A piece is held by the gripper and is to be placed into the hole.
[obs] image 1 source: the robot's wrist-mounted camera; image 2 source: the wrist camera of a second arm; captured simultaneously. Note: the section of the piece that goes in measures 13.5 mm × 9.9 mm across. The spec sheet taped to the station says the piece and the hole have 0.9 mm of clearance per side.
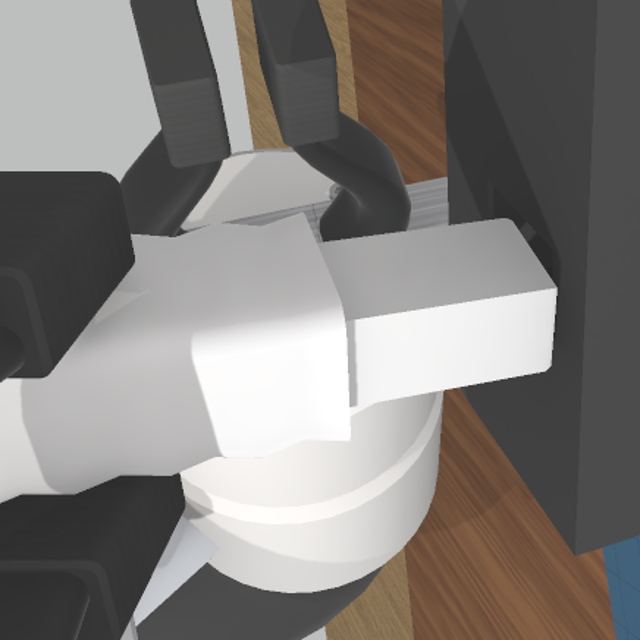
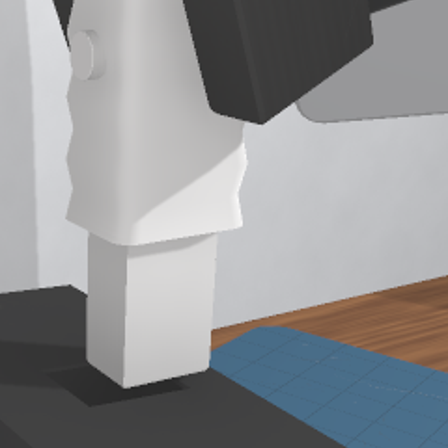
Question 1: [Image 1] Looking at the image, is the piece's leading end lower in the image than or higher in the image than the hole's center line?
Lower

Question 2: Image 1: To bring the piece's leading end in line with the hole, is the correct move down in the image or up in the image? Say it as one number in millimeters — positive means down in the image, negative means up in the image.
-2.8

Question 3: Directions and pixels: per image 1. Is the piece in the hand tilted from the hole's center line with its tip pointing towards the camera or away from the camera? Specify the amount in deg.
Towards, 3°

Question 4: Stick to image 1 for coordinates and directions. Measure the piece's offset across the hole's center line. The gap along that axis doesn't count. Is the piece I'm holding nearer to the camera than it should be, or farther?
It's nearer than it should be.

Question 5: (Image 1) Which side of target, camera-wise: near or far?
Near.

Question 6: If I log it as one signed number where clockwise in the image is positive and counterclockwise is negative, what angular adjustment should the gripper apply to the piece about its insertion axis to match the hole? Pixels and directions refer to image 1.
-3°

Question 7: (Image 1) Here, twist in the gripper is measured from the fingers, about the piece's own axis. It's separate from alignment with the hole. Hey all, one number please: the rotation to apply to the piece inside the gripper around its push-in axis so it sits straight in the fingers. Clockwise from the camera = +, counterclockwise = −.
-8°

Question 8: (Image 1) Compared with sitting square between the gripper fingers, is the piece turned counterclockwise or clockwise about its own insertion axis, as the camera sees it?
Clockwise

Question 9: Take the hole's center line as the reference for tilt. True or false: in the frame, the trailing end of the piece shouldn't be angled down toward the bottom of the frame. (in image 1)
False

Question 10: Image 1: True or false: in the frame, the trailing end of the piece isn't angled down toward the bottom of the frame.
True

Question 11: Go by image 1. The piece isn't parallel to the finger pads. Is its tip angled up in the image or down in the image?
Down

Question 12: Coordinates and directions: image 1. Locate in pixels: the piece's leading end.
(531, 292)

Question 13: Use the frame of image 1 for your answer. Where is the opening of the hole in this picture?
(518, 267)

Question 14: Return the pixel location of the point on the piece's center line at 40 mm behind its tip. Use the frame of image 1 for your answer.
(110, 358)

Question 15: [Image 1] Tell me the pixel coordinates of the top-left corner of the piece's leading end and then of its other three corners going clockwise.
(512, 220), (557, 287), (551, 366), (508, 296)

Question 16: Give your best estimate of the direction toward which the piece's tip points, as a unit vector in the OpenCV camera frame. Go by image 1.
[0.92, -0.16, 0.37]

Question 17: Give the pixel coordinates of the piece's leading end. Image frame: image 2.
(146, 366)

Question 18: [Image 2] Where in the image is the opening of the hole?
(114, 378)

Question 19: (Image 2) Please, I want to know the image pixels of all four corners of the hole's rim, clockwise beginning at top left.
(43, 370), (136, 355), (186, 387), (90, 405)

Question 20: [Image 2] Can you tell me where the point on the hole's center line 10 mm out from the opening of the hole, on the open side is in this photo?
(122, 310)

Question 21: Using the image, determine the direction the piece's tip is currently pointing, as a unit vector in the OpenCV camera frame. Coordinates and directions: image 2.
[0.03, 0.92, 0.39]

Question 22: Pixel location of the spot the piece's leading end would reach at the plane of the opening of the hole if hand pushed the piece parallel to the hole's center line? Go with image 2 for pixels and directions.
(146, 372)

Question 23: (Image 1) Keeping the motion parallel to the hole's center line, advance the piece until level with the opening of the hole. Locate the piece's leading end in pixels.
(540, 290)
